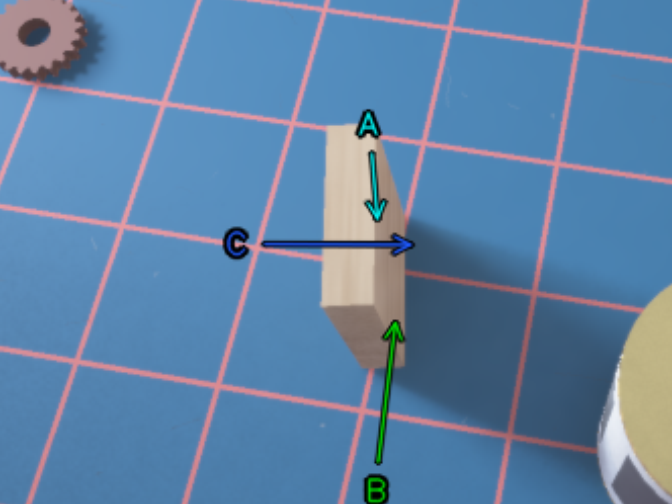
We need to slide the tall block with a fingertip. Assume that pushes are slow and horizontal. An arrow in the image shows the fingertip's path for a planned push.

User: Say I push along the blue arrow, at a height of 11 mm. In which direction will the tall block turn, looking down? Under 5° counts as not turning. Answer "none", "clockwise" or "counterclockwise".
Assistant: clockwise
